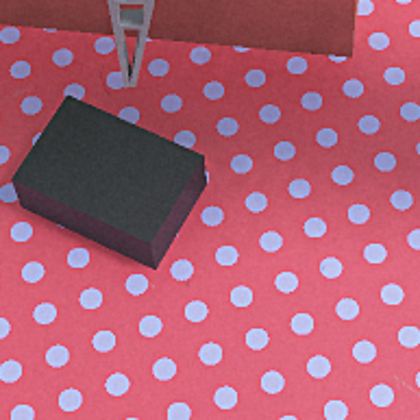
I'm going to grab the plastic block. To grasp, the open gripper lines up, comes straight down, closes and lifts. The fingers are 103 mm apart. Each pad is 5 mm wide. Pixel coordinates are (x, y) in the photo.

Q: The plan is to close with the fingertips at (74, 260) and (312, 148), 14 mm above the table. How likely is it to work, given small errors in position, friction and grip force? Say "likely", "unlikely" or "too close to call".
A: unlikely
